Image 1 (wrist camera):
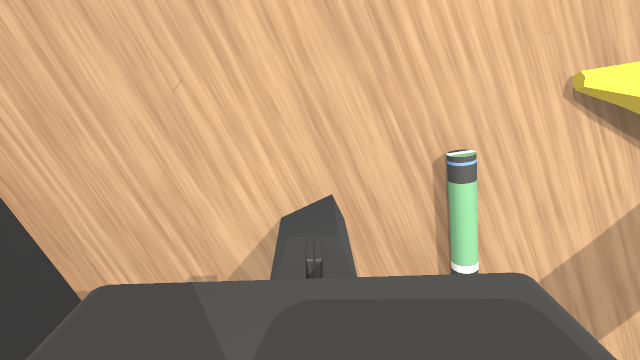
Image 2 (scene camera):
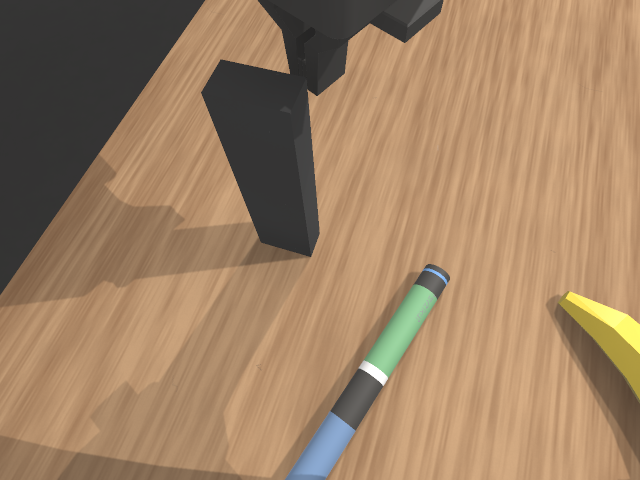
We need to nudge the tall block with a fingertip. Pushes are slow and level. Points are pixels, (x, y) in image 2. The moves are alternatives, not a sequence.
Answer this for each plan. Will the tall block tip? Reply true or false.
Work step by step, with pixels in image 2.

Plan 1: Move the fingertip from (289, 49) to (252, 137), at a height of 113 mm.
Center of mass: (277, 183)
The push is 113 mm up, and the edge of the base is 9 mm past the center of mass.
Tipping takes table friction over about 0.1, and most tables have more.
Answer: true

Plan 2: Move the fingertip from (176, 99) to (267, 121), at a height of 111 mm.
Center of mass: (277, 183)
The push is 111 mm up, and the edge of the base is 17 mm past the center of mass.
Tipping takes table friction over about 0.2, and most tables have more.
Answer: true
